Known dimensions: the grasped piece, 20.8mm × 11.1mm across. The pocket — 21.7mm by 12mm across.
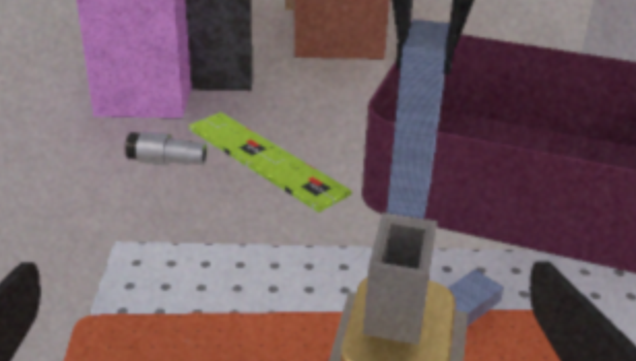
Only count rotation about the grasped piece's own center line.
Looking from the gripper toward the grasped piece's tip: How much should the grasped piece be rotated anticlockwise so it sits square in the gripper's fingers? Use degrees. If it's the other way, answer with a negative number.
0.0
